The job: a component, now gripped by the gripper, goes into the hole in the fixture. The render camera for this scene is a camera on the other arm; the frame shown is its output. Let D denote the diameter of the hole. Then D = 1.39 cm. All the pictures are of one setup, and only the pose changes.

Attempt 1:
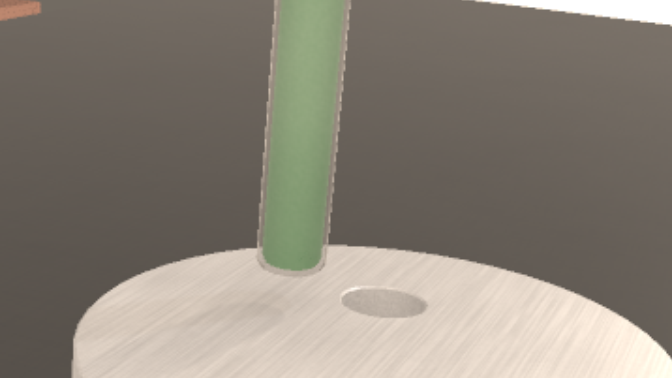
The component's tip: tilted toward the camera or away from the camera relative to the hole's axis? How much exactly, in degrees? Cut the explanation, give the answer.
away, 2°
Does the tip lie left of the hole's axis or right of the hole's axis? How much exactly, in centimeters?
left, 1.56 cm
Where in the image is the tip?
(290, 264)
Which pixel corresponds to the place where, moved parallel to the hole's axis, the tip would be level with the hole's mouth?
(288, 298)
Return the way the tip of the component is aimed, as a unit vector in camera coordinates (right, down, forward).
[-0.09, 0.94, 0.31]
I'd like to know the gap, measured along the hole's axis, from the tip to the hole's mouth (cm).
0.59 cm

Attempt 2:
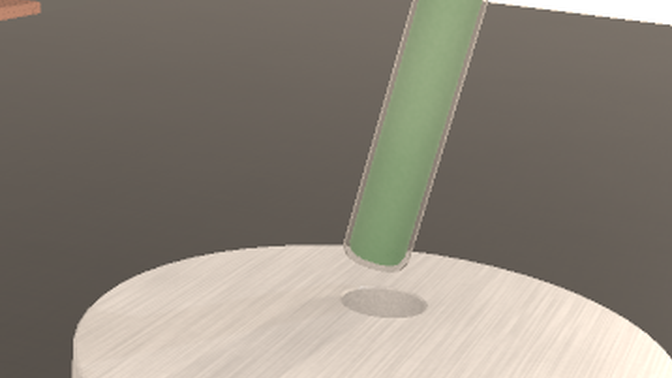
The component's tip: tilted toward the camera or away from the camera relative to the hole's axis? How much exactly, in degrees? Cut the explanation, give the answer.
away, 1°
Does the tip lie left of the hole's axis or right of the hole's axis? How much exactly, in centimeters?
left, 0.22 cm
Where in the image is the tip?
(374, 258)
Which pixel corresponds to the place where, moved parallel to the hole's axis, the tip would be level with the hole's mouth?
(371, 292)
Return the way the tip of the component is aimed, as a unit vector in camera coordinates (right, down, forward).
[-0.26, 0.92, 0.30]
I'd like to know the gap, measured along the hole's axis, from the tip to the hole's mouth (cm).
0.59 cm

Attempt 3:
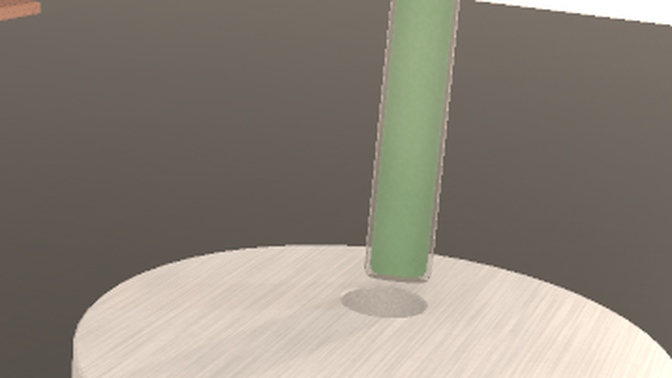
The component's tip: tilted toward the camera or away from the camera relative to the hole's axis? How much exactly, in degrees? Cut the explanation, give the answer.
toward, 13°
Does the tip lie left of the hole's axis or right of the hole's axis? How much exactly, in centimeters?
right, 0.19 cm
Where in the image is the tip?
(397, 278)
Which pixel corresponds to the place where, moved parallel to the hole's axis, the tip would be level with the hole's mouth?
(395, 294)
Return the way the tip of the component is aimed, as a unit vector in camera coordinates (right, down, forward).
[-0.10, 0.99, 0.05]
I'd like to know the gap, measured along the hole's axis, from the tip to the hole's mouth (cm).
0.29 cm

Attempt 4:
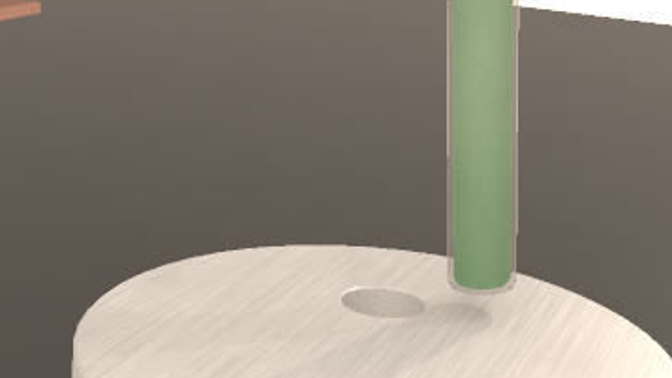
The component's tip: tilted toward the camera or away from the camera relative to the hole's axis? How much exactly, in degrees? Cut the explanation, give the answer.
toward, 1°
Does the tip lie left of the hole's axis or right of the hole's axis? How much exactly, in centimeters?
right, 1.59 cm
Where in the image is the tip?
(481, 285)
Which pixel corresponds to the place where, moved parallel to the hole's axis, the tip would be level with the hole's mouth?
(479, 305)
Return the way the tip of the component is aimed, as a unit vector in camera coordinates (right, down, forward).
[0.02, 0.97, 0.26]
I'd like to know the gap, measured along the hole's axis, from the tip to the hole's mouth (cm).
0.36 cm

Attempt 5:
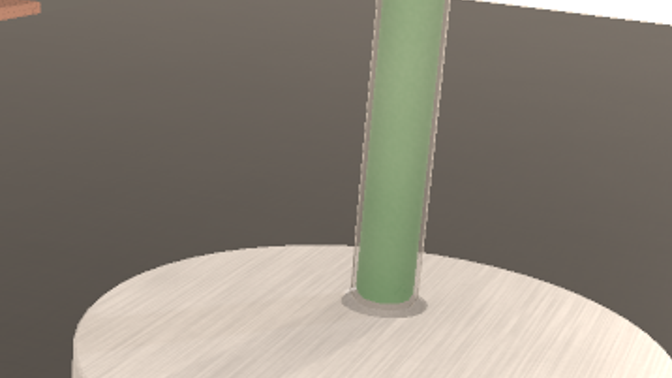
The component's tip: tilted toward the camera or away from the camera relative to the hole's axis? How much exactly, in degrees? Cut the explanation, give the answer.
0°
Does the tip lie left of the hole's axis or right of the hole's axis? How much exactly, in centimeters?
0.00 cm
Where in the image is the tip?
(383, 298)
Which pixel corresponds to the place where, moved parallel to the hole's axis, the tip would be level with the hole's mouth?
(383, 301)
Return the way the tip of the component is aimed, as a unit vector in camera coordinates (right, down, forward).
[-0.09, 0.96, 0.28]
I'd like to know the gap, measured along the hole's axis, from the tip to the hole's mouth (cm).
0.04 cm

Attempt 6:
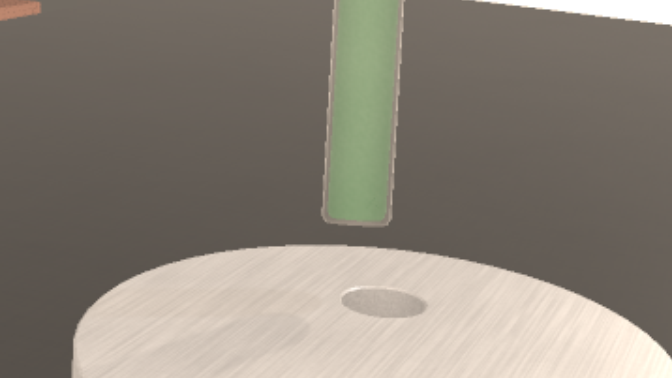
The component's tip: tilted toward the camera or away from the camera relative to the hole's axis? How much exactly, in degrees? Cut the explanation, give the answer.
toward, 13°
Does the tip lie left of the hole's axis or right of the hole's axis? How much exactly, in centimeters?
left, 0.57 cm
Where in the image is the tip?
(356, 223)
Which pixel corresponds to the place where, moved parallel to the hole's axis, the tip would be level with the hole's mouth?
(349, 295)
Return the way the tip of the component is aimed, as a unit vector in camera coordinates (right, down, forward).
[-0.06, 1.00, 0.06]
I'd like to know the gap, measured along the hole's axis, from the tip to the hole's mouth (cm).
1.26 cm

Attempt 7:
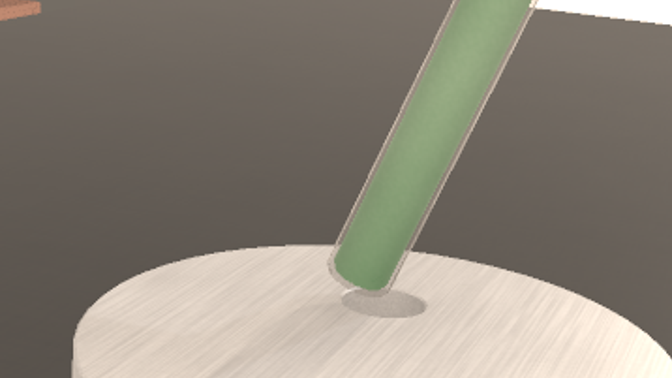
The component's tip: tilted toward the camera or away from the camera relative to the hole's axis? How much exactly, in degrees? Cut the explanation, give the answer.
away, 5°
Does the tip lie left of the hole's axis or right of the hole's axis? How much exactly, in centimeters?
left, 0.47 cm
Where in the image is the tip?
(356, 279)
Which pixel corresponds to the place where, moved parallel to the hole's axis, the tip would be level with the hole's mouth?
(354, 303)
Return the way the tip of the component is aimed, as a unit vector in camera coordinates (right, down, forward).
[-0.41, 0.84, 0.34]
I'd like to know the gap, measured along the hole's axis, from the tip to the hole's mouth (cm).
0.41 cm

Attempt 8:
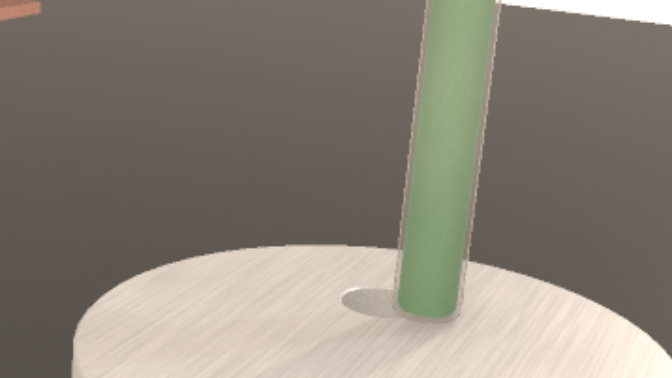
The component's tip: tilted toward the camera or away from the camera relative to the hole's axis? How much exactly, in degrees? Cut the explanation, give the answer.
toward, 4°
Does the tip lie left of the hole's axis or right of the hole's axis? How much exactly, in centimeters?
right, 0.70 cm
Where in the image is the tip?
(425, 313)
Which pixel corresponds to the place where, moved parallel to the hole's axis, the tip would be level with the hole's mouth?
(425, 316)
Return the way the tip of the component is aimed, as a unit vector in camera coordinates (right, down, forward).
[-0.10, 0.97, 0.21]
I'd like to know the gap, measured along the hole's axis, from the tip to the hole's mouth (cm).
0.05 cm
